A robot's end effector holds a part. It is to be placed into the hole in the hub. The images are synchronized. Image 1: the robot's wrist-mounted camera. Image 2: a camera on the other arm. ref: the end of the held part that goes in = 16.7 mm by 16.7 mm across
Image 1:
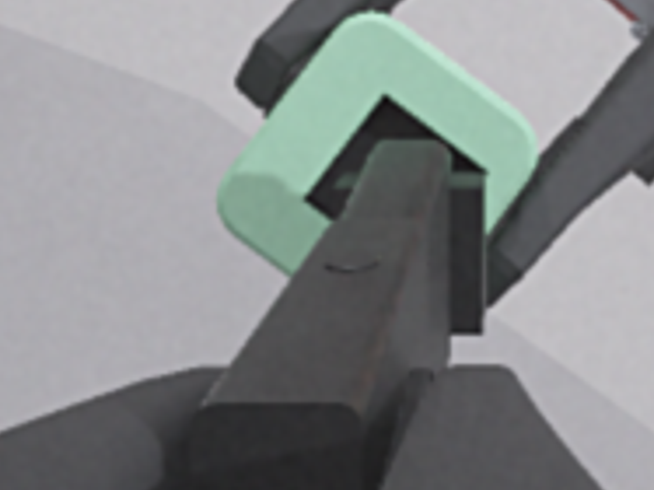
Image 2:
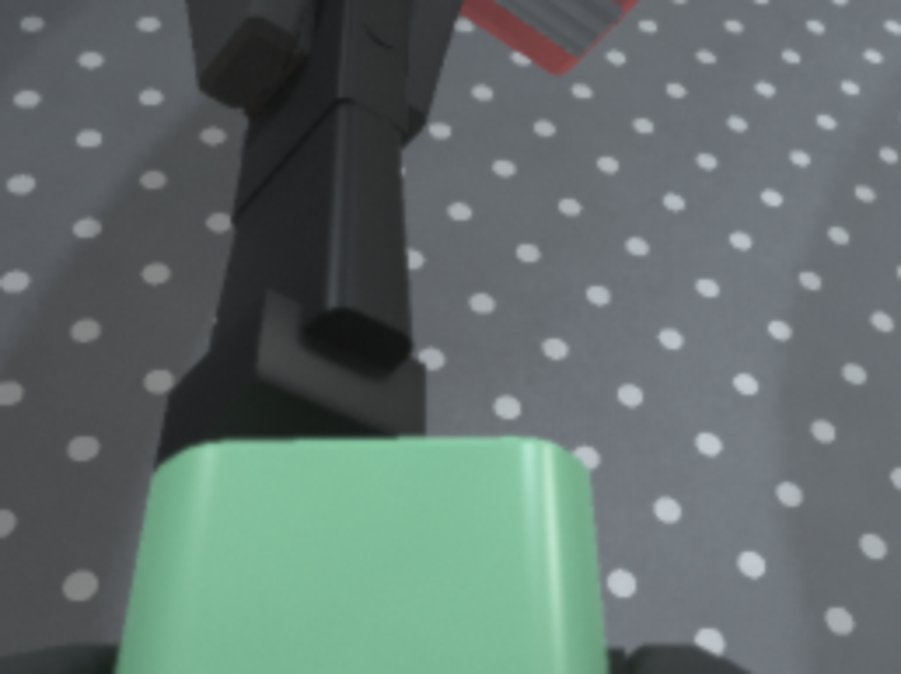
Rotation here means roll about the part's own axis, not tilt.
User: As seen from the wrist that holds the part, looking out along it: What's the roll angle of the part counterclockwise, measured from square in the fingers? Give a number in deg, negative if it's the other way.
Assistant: 0.0
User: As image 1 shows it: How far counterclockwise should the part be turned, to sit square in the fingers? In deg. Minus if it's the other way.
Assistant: 0.0
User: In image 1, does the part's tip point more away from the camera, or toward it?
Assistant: away
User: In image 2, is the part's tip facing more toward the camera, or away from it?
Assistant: toward
